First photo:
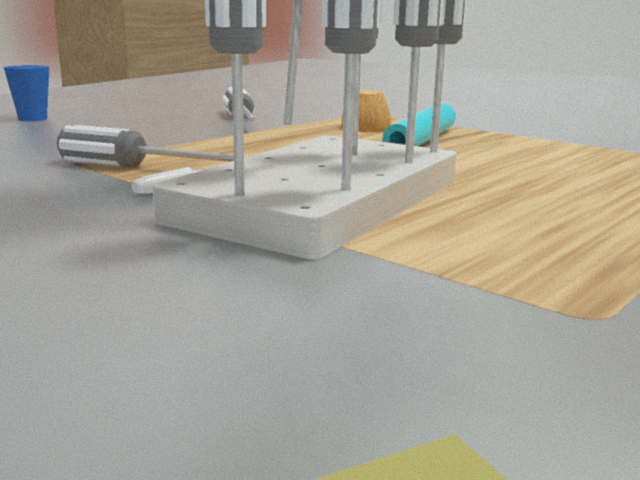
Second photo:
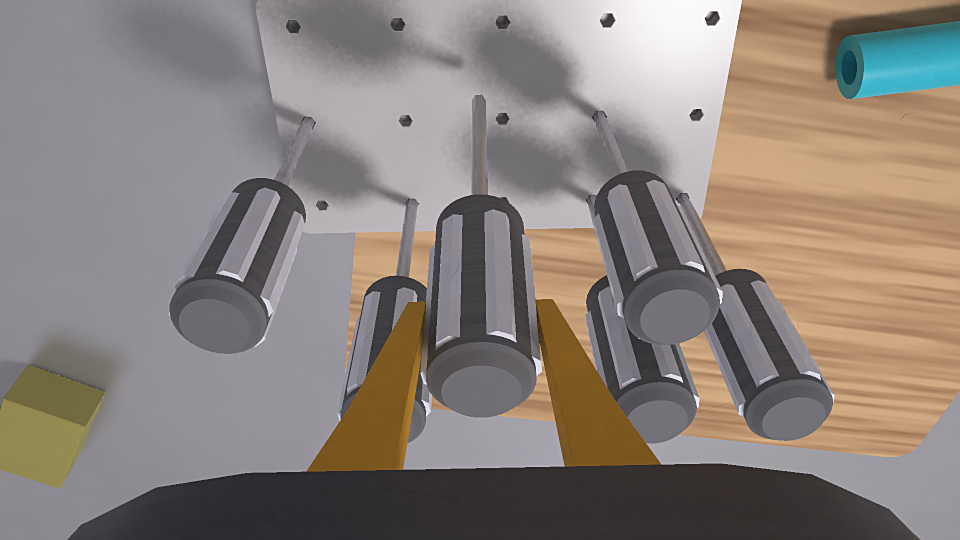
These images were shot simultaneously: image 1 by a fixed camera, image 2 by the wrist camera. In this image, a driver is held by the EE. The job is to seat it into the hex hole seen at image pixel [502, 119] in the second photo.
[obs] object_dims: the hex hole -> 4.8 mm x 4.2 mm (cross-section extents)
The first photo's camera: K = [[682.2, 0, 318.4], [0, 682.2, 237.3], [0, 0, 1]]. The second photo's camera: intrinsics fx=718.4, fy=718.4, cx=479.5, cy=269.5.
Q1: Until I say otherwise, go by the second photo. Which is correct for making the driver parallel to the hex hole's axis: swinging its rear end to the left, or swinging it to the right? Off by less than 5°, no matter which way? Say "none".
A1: none

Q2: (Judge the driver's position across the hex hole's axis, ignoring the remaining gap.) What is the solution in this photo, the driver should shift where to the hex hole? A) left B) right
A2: B

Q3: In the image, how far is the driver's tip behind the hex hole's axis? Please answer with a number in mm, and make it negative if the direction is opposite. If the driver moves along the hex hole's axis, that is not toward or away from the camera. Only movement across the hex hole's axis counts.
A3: -15.5

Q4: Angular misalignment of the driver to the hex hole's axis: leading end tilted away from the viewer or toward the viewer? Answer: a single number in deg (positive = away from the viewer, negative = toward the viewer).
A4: -6

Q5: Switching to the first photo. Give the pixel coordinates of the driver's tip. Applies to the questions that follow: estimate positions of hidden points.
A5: [287, 124]

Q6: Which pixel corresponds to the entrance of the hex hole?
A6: [321, 166]

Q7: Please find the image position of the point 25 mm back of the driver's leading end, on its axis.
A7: [292, 72]

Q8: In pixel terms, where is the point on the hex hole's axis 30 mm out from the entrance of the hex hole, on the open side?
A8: [322, 105]

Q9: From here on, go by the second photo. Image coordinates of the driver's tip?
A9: [478, 99]

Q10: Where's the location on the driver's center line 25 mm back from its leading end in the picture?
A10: [479, 141]

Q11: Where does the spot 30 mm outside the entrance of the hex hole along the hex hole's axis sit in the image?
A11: [506, 157]

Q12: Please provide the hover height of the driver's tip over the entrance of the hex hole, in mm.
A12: 20.6 mm

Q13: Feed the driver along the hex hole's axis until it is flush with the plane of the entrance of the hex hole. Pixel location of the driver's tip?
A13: [478, 76]

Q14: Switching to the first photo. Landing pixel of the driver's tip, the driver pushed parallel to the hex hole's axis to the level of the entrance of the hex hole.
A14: [287, 165]

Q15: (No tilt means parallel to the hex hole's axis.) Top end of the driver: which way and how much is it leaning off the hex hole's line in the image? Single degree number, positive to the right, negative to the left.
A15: 5°

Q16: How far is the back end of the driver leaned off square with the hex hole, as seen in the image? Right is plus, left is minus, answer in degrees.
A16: 5°
